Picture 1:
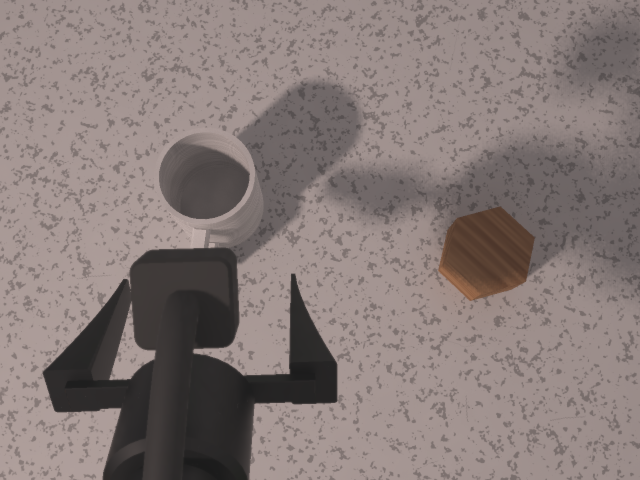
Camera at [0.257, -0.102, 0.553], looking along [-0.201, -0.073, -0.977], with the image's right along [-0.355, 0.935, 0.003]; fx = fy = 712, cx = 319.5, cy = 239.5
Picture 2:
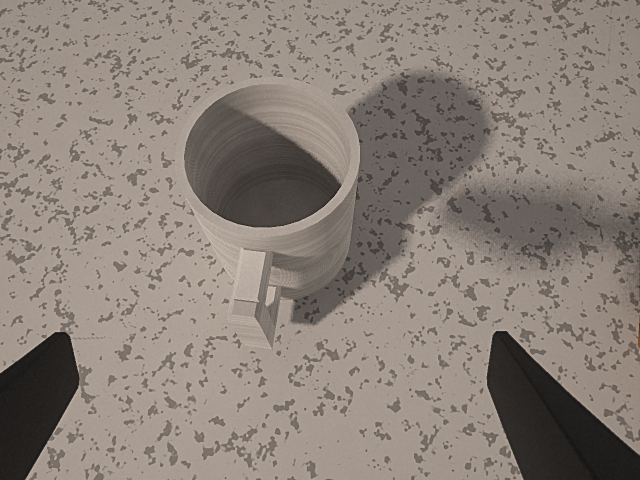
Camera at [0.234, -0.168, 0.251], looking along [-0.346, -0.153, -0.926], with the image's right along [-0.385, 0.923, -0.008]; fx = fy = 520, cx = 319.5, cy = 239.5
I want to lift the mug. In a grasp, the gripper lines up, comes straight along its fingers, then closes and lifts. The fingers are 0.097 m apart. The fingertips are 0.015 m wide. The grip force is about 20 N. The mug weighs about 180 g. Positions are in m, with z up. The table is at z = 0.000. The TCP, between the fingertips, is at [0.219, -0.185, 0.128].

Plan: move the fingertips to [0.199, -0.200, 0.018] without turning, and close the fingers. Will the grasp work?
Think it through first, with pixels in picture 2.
Open fingertips: [180, 343] and [397, 343]
Their height above the table: 0.018 m
Way in: clear.
The fingers overlap it by 0.011 m from their tips.
Width at the pads: 0.011 m
Once gripped, the pads press on it head-on.
Weight: about 180 g
Center of mass: [275, 218]
The pads can hold that.
Answer: Yes.
